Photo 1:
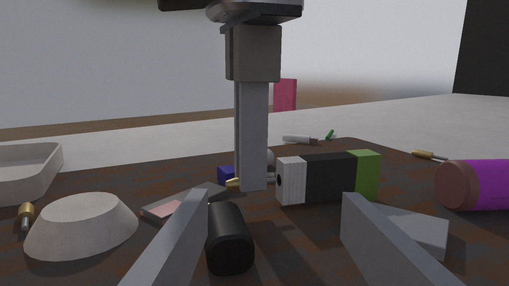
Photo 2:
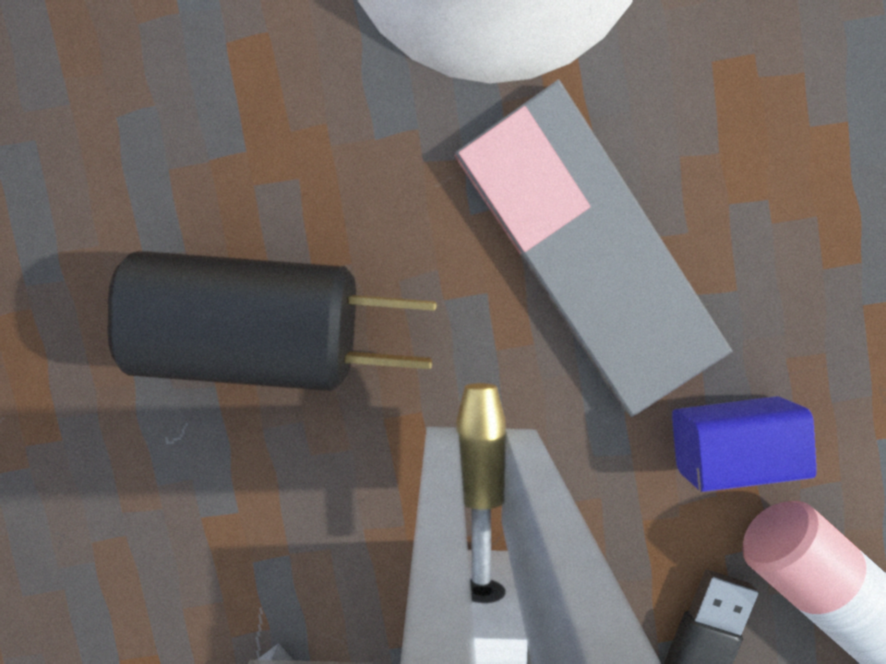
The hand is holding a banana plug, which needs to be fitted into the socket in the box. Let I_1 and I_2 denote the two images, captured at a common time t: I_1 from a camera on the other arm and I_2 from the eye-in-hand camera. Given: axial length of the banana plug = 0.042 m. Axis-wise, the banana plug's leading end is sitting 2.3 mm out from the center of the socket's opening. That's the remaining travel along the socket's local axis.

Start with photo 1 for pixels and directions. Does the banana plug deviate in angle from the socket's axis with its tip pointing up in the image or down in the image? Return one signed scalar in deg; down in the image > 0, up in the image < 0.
-1

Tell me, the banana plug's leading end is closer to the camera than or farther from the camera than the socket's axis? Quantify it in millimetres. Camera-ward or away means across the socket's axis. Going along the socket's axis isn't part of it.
0 mm

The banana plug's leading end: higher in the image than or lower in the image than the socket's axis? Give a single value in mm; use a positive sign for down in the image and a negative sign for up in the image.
-1

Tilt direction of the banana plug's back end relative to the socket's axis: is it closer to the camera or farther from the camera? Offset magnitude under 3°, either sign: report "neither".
neither

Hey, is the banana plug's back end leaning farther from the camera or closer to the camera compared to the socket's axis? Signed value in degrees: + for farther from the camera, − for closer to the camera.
-2

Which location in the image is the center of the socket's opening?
(279, 180)

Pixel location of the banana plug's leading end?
(276, 179)

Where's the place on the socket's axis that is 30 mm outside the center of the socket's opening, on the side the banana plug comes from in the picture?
(243, 183)

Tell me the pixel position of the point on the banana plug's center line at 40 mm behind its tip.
(228, 184)

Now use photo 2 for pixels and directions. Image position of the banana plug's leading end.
(481, 581)

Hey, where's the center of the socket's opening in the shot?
(481, 590)

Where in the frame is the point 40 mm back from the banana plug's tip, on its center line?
(480, 395)

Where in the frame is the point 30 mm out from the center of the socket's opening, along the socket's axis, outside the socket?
(486, 453)

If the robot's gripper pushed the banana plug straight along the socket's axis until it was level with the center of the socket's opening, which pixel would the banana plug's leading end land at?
(481, 592)

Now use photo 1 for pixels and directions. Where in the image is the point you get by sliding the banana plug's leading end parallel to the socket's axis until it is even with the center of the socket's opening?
(279, 179)
